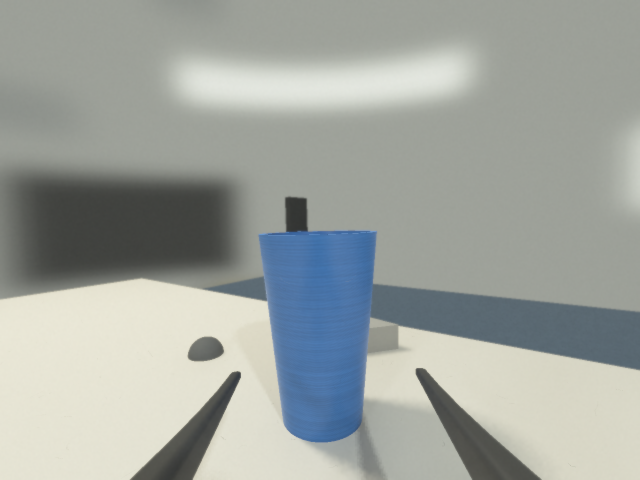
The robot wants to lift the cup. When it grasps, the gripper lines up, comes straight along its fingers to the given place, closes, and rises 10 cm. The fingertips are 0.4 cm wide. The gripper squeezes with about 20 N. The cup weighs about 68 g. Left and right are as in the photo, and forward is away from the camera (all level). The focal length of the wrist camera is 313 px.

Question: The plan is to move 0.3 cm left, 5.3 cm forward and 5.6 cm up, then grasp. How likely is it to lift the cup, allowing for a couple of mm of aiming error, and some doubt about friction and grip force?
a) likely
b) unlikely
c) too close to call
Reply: c

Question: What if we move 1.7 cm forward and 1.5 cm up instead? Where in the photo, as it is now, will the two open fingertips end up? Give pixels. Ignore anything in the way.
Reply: (249, 326) and (404, 322)

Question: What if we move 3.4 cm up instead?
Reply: (237, 294) and (414, 290)

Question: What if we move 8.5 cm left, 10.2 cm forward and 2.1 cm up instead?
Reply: (159, 284) and (257, 281)

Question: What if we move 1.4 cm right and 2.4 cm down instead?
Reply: (277, 430) and (449, 427)
